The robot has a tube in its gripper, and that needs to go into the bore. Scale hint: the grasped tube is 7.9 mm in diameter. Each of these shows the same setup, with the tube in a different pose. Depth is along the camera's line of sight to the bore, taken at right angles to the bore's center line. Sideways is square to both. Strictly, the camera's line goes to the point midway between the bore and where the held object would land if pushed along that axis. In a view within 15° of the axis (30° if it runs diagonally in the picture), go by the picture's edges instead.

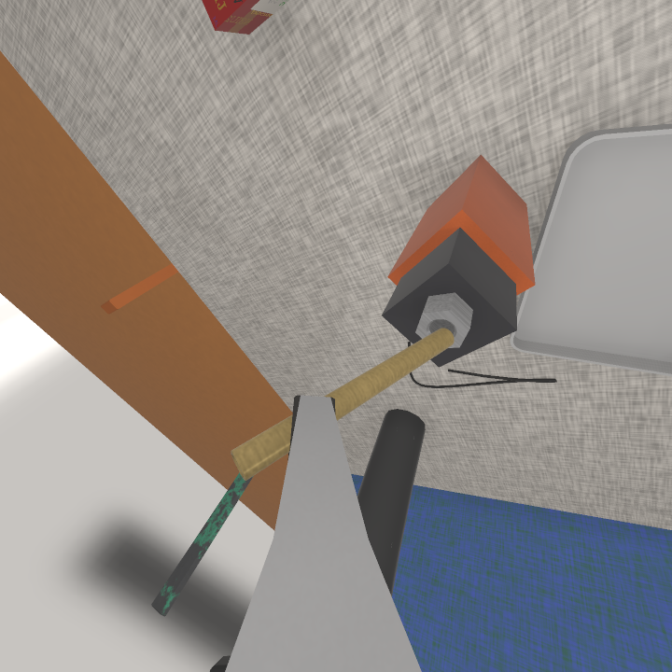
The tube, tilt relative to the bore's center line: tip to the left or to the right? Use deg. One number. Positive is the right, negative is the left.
27.1

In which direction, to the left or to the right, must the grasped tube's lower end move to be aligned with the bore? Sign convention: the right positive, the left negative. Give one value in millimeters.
-1.9

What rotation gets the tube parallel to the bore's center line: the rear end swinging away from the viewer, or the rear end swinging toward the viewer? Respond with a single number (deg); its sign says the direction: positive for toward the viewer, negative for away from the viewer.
-7.1
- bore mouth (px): (441, 330)
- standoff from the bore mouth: 3.2 mm

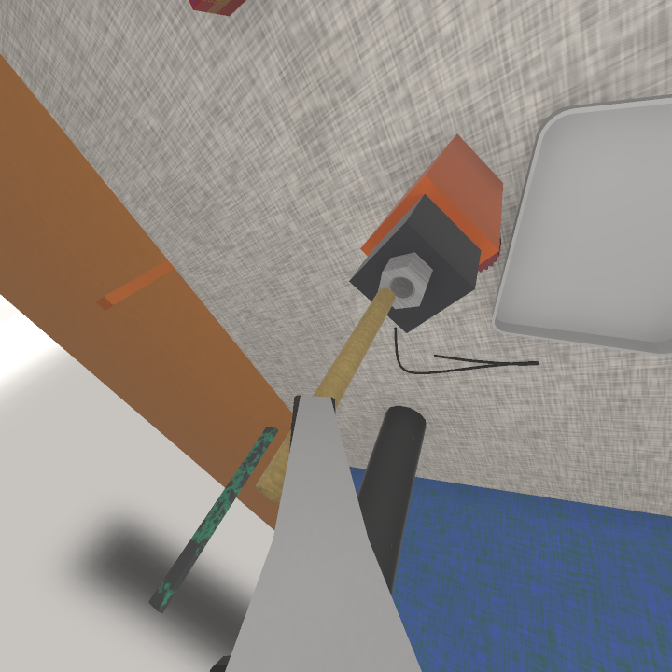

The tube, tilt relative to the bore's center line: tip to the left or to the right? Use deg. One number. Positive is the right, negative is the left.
1.4

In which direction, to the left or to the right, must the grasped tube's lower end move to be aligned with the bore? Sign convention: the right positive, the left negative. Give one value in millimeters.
4.1

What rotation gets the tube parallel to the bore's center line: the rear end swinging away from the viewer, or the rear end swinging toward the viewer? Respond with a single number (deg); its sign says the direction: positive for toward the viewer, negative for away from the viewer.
1.6
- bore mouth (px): (401, 289)
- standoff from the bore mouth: 1.7 mm

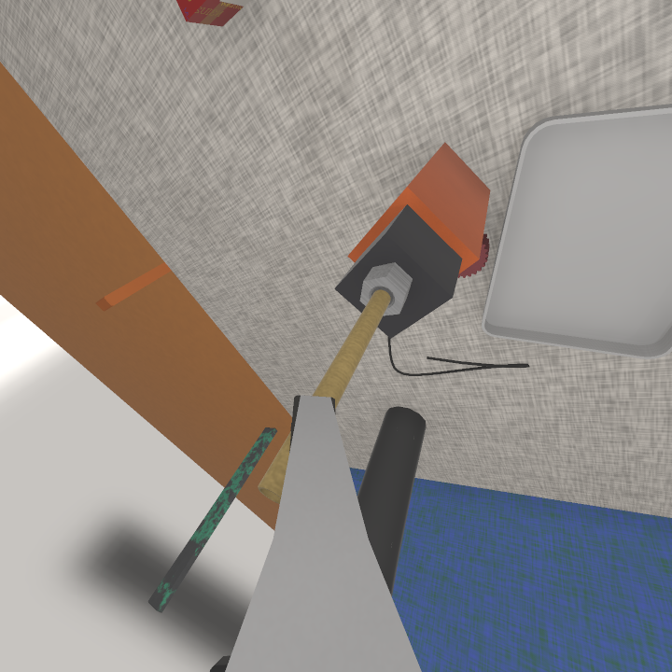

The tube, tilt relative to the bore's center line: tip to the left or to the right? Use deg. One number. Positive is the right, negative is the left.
0.0

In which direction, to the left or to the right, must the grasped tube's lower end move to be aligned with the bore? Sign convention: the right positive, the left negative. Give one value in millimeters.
0.0

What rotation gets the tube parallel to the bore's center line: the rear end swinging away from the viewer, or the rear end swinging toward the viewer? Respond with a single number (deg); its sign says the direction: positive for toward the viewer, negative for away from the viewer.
0.0
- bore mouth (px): (381, 297)
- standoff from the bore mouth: 0.1 mm

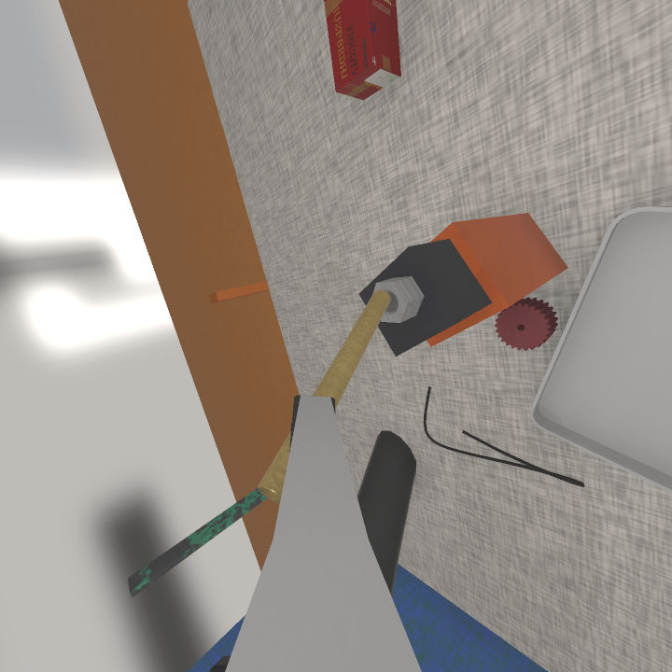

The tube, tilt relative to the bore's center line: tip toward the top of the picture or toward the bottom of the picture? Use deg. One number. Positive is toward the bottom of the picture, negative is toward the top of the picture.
-24.2

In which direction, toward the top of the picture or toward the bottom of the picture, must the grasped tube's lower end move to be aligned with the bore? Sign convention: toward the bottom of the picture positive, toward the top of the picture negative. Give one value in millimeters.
2.9

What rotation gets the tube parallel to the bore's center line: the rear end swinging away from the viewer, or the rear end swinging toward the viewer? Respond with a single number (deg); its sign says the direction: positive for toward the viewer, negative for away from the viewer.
-11.6
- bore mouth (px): (387, 302)
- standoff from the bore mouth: 6.5 mm

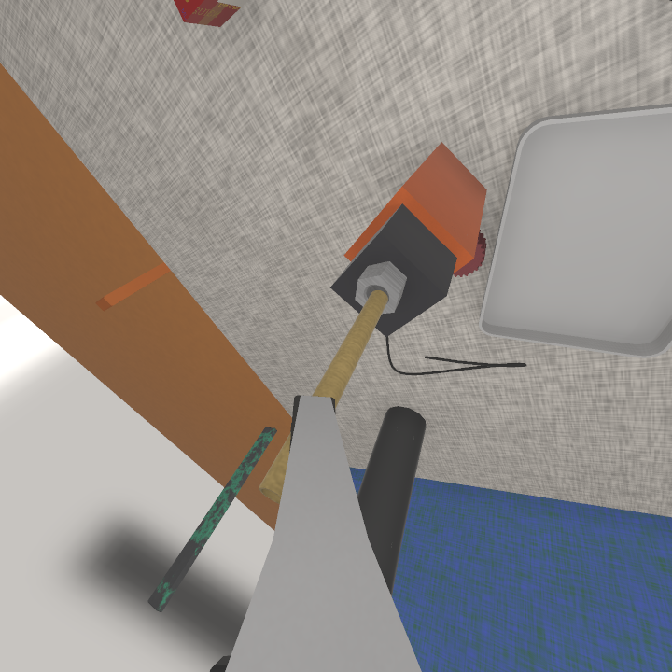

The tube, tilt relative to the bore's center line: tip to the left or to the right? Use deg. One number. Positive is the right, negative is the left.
-0.8

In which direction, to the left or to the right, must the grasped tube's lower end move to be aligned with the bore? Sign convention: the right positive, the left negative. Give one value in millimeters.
-1.4

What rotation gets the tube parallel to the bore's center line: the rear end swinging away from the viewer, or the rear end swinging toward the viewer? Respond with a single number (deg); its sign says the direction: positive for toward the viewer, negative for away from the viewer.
-0.6
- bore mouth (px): (376, 296)
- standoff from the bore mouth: 0.5 mm

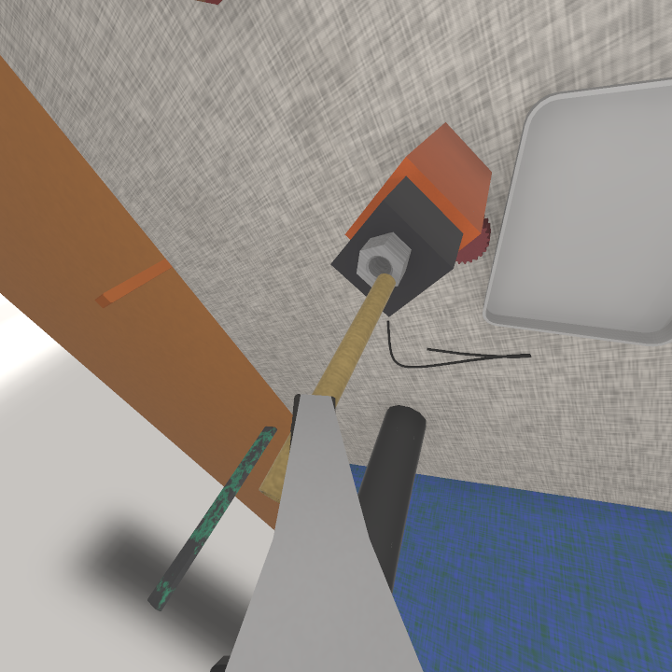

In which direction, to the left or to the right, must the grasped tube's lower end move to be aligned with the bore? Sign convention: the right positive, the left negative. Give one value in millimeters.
-5.2

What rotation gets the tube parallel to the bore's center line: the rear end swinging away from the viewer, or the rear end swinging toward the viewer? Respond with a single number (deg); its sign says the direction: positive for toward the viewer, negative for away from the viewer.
6.9
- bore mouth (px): (379, 268)
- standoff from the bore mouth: 3.2 mm

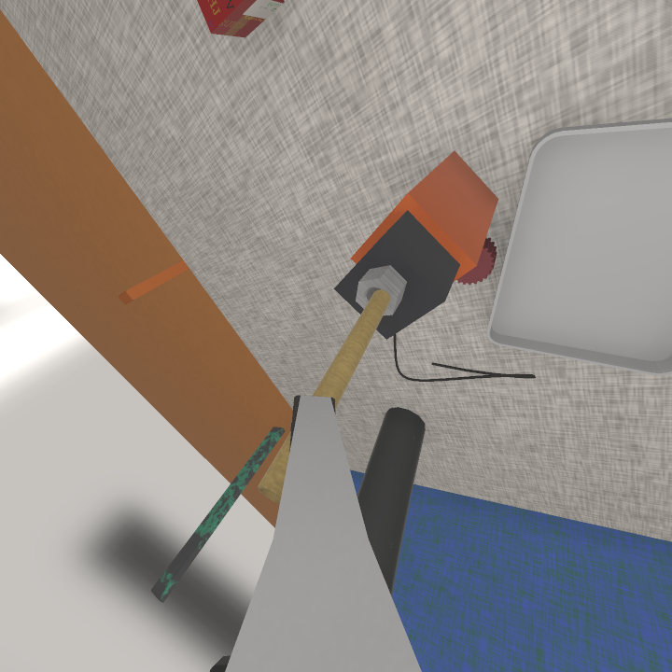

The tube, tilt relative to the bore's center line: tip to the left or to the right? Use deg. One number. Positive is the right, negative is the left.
-3.7

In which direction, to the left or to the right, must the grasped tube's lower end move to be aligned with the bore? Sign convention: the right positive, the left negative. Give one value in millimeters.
-1.9
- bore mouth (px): (375, 298)
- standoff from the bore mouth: 2.8 mm

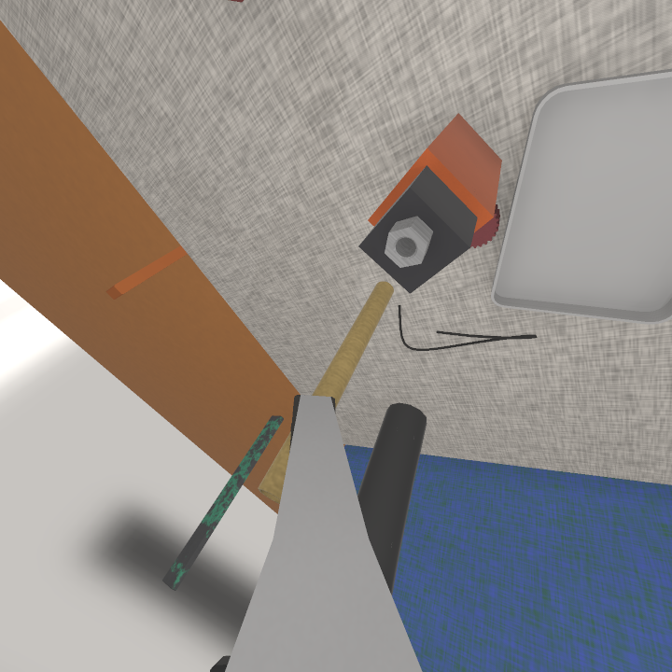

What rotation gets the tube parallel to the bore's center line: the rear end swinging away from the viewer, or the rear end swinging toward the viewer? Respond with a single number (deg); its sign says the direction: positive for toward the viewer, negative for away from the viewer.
2.1
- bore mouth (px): (405, 248)
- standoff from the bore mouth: 29.0 mm
